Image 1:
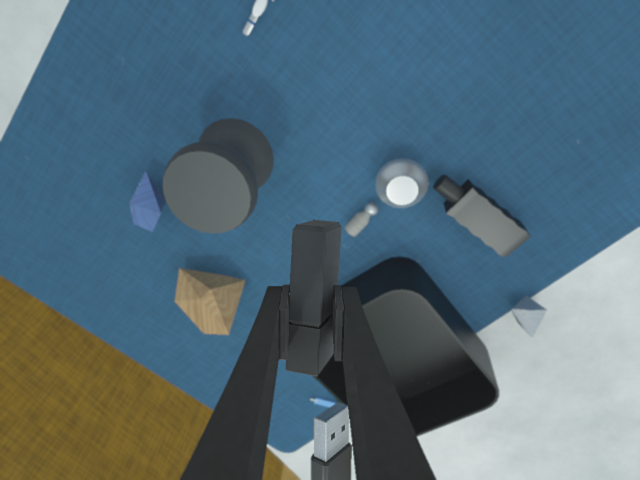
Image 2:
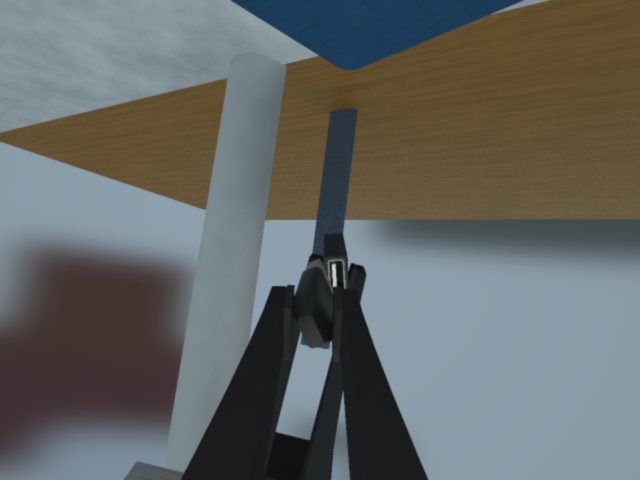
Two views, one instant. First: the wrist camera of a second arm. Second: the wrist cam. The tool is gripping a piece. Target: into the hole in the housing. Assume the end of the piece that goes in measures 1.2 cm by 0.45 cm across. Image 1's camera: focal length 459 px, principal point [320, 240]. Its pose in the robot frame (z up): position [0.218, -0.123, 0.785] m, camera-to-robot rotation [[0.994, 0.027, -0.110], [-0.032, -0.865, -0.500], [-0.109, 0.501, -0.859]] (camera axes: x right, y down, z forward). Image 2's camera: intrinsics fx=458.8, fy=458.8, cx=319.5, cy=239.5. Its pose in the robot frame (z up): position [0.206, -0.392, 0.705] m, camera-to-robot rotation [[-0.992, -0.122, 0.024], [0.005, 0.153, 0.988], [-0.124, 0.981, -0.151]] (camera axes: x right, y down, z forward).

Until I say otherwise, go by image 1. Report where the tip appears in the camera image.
[332, 411]

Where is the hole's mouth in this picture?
[310, 362]

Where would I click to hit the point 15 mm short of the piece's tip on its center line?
[331, 459]

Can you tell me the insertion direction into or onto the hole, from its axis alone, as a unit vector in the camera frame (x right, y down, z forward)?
[0.06, -0.99, -0.14]

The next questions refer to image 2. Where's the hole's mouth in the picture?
[336, 276]

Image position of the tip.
[320, 276]

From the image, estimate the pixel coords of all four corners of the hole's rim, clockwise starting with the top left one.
[329, 261], [342, 260], [344, 291], [331, 292]

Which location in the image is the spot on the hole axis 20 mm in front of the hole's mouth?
[338, 295]

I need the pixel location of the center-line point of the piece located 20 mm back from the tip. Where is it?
[316, 297]

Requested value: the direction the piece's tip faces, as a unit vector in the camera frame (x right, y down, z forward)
[0.06, -0.24, 0.97]

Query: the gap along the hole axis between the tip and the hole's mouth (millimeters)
16.5

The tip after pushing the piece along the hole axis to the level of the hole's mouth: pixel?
[320, 262]

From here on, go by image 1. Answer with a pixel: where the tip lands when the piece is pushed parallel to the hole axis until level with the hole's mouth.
[335, 358]

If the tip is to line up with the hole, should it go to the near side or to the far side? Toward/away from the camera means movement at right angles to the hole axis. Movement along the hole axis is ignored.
Near side

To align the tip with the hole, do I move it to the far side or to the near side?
Near side

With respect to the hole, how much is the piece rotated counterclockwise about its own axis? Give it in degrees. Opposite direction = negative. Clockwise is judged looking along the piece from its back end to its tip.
20

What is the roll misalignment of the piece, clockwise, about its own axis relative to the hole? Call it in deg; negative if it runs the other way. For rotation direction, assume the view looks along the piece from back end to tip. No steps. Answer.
-20

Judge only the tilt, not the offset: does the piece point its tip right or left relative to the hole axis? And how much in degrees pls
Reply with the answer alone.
3° left

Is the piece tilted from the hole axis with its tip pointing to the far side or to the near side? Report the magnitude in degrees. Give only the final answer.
1° to the far side

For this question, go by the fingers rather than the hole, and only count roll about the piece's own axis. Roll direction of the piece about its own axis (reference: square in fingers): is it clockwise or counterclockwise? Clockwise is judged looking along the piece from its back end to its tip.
Counterclockwise

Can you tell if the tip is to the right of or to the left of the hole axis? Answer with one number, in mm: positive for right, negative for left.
7.1

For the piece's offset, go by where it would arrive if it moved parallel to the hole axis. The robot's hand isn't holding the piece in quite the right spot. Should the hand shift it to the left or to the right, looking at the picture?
It should shift it to the left.

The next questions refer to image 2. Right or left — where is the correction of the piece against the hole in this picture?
Right
